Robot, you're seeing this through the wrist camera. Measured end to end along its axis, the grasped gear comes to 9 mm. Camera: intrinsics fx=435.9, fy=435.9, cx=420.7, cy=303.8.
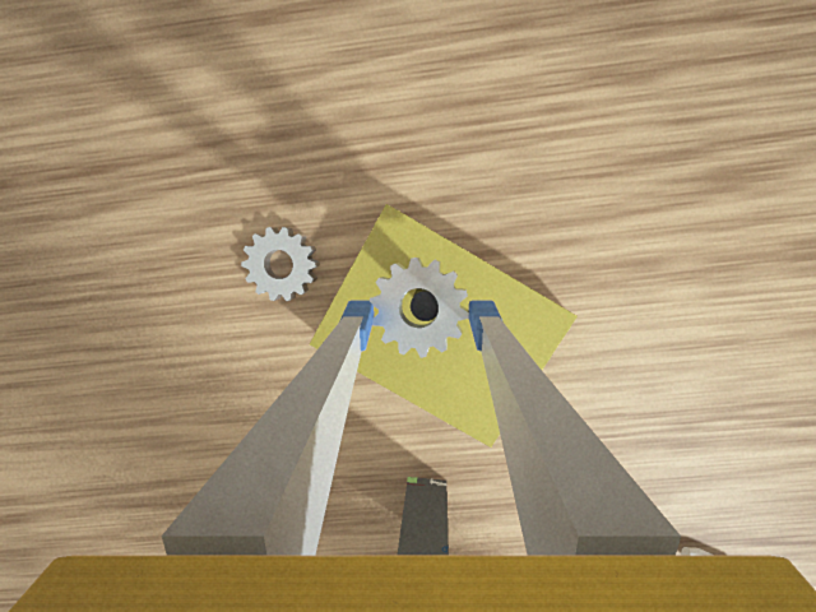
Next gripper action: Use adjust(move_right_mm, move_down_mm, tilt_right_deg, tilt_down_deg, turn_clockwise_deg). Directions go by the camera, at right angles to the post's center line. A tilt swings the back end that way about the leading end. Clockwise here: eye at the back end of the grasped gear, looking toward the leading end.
adjust(1.8, 0.6, 3, 2, 0)
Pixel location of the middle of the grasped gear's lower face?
(420,305)
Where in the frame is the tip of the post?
(425,306)
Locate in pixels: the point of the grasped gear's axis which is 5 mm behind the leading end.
(419,307)
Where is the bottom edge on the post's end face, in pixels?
(425,321)
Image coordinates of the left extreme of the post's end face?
(410,306)
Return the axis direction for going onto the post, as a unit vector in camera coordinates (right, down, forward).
[0.04, -0.16, 0.99]
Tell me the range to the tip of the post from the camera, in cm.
18.0 cm
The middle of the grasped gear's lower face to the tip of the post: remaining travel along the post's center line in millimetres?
Unclear from nearly end-on: roughly 0 to 12 mm. A look from the side would settle it.
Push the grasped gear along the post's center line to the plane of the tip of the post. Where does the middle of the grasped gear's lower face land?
(421,304)
